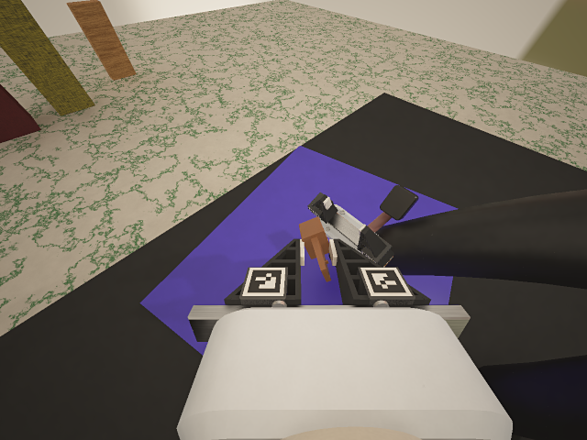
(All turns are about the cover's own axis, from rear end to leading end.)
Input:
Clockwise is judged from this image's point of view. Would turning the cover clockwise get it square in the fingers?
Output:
Yes

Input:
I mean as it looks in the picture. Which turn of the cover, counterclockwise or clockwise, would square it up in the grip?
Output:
Clockwise

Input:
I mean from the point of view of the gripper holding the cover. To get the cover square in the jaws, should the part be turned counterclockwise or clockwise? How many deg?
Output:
Clockwise, 22.1°
